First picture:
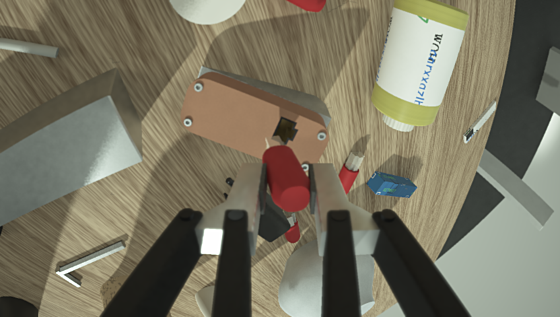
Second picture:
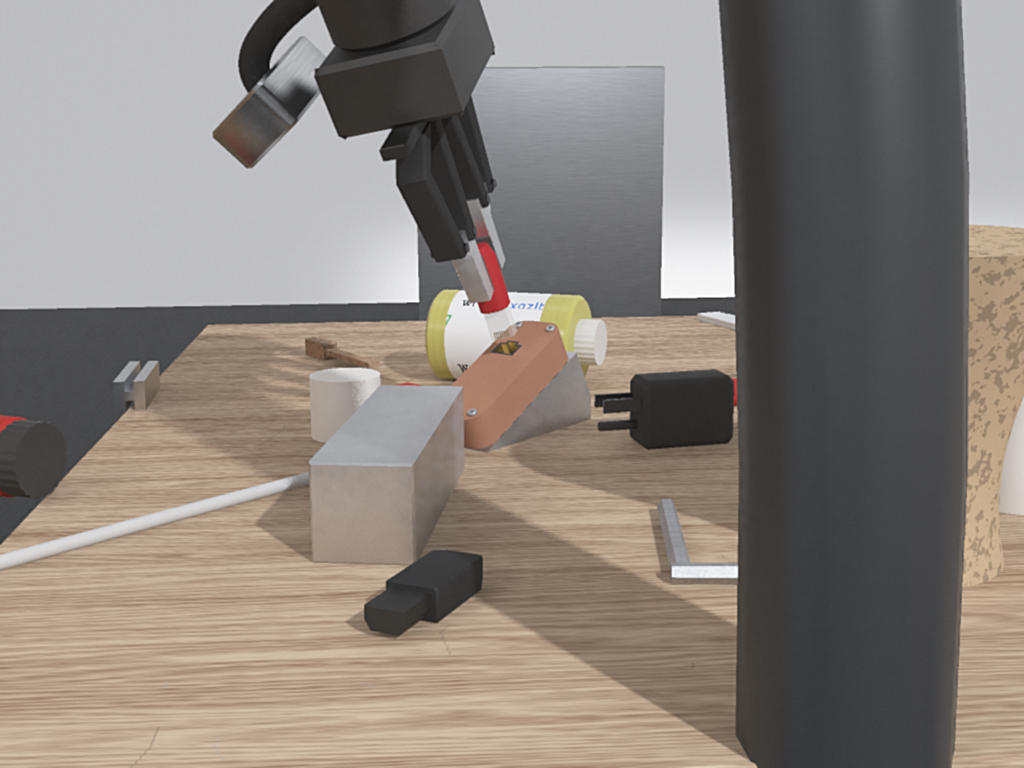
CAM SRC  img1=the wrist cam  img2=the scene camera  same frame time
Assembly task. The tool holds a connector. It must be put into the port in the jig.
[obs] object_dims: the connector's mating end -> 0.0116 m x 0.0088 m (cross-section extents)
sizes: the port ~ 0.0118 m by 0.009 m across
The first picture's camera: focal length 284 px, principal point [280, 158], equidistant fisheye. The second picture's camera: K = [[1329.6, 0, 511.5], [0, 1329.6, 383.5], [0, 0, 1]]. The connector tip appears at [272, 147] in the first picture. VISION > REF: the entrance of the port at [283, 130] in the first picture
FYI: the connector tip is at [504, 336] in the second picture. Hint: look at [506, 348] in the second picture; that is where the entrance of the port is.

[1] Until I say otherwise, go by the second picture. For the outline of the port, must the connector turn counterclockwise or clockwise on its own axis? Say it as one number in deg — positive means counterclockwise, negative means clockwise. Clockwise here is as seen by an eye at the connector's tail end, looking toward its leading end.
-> -24
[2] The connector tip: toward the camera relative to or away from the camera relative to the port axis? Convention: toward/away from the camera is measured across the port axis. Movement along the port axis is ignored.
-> Toward
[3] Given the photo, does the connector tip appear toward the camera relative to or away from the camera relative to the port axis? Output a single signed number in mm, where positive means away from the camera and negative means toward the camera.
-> -6.6
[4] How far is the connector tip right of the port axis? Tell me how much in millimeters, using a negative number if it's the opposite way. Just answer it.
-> 1.5
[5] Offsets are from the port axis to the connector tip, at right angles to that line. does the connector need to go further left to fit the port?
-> yes
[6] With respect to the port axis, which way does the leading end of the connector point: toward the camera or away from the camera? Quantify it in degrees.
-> Toward, 13 degrees
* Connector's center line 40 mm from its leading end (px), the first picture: [290, 189]
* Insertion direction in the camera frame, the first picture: [0.02, -0.48, 0.88]
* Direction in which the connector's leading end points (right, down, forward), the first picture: [-0.19, -0.43, 0.88]
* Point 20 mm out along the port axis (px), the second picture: [494, 315]
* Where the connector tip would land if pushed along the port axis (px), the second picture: [511, 354]
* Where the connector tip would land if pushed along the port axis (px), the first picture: [273, 137]
